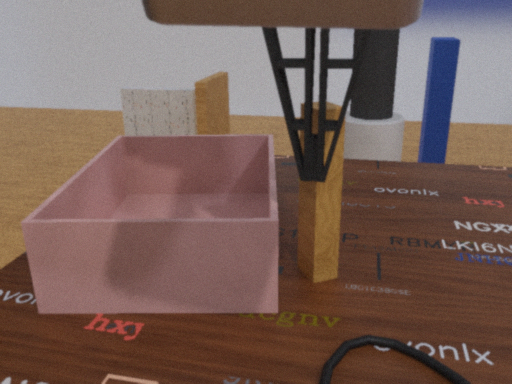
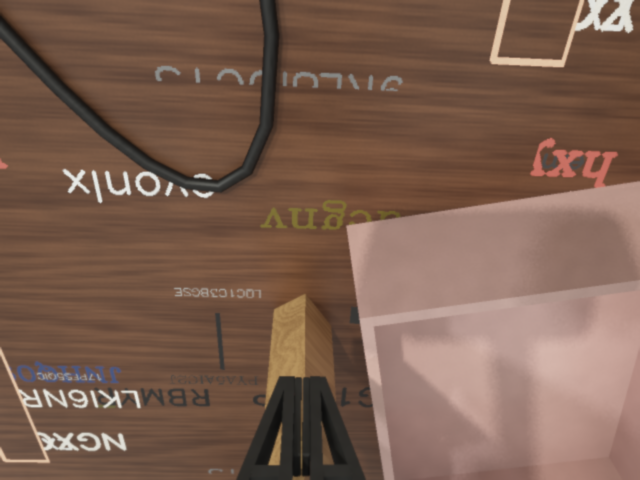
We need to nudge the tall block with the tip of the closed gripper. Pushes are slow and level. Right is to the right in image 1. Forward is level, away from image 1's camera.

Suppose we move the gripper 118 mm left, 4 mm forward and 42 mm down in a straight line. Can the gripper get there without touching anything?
No.
